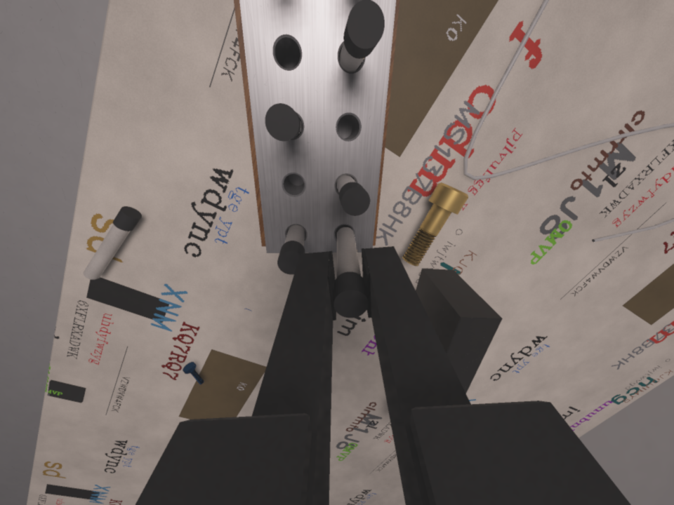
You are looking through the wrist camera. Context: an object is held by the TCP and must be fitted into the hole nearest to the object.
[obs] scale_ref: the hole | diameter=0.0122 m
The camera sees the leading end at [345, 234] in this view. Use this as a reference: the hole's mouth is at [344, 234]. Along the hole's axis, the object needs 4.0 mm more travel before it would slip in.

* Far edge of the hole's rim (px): [346, 242]
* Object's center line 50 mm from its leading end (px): [348, 275]
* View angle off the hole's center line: 21.7°
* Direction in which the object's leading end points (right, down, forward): [0.00, -0.45, 0.89]
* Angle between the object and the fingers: 0.0°
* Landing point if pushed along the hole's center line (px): [344, 232]
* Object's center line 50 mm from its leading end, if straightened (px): [357, 274]
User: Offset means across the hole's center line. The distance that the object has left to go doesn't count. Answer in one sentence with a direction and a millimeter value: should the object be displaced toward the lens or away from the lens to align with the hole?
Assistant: It should be displaced 1.1 mm away from the lens.
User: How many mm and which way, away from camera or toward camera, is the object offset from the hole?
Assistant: 1.1 mm toward the camera.
